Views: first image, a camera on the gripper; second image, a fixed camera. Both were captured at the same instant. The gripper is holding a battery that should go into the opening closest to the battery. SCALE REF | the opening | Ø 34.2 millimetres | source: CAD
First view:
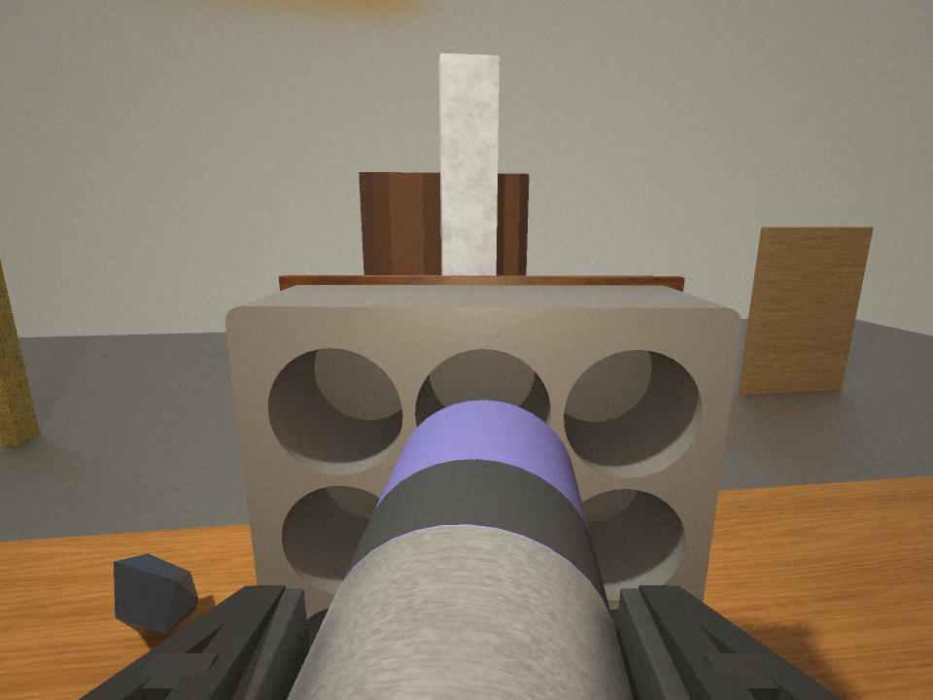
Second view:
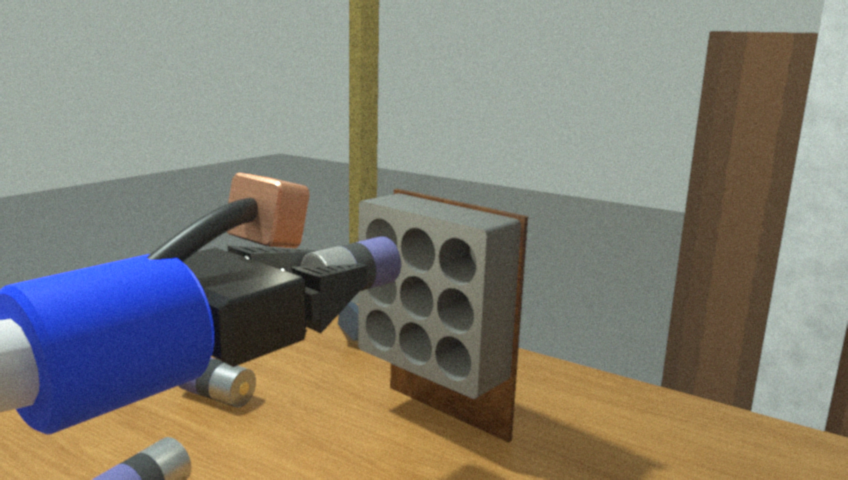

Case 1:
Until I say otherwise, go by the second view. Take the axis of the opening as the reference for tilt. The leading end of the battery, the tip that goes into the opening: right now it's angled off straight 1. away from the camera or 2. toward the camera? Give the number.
2
